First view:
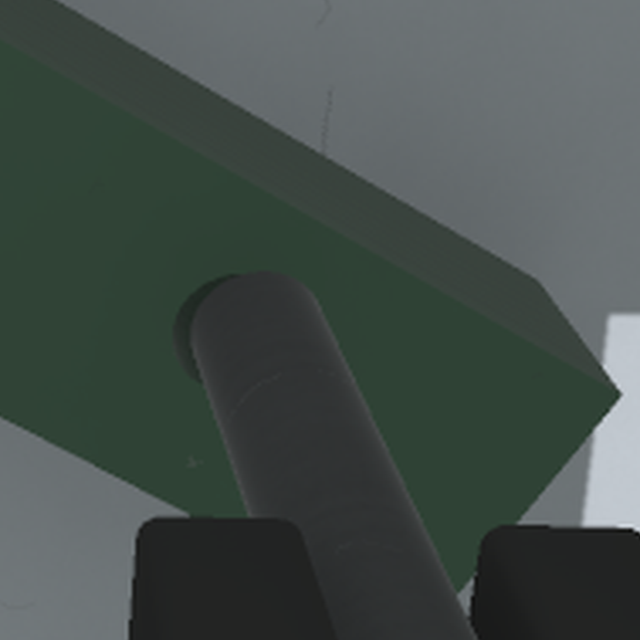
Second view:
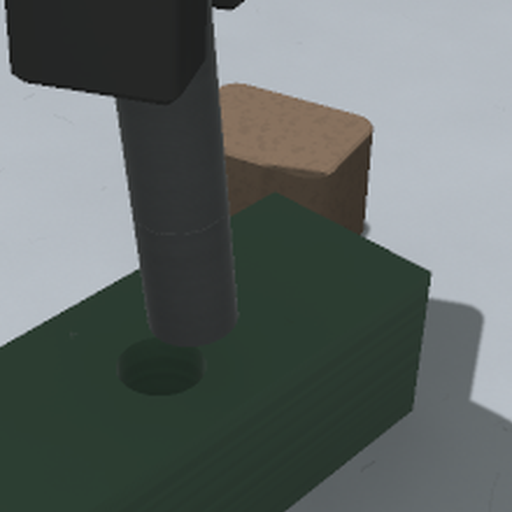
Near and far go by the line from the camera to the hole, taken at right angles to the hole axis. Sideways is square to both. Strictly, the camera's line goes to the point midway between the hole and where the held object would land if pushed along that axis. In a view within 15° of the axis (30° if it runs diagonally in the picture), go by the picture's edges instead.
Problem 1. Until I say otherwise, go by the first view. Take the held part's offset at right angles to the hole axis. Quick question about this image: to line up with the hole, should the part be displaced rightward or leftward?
It should be displaced leftward.
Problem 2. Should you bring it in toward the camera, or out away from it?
Out away from it
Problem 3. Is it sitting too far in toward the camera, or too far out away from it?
Too far in toward the camera
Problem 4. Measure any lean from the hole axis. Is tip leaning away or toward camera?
toward
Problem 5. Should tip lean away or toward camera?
away
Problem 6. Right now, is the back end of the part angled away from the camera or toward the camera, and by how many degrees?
Away from the camera, 5 degrees
